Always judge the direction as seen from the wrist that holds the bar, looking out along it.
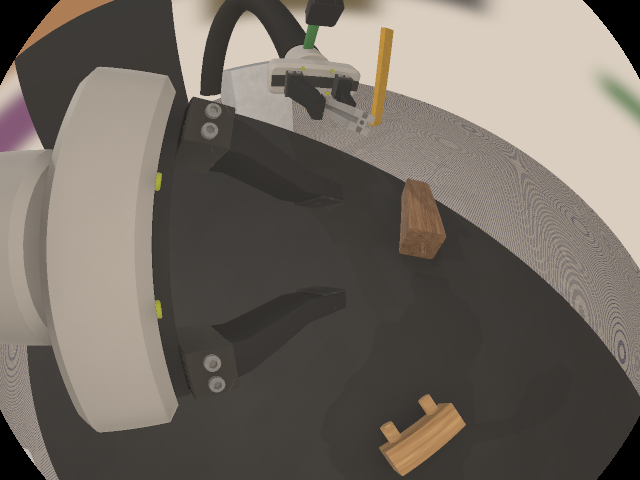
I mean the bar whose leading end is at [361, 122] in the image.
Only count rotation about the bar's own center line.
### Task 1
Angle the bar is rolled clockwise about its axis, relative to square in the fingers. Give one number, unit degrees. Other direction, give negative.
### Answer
-17
